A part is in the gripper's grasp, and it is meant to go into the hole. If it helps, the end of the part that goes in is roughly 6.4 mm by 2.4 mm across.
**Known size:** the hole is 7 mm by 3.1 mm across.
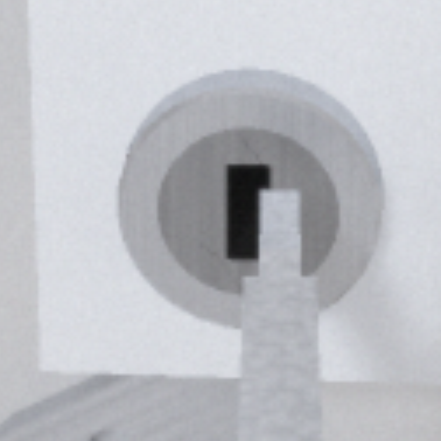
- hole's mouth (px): (248, 212)
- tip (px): (279, 204)
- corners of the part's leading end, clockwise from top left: (260, 191), (299, 191), (299, 218), (260, 218)
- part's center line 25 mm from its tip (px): (279, 400)
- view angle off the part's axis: 25°
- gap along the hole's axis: 7.3 mm
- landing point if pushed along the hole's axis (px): (287, 159)
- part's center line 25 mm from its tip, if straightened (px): (248, 398)
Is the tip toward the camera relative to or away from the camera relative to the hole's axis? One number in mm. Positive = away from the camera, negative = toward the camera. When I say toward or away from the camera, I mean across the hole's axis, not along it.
-4.3
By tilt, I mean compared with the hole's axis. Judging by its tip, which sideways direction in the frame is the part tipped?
Left
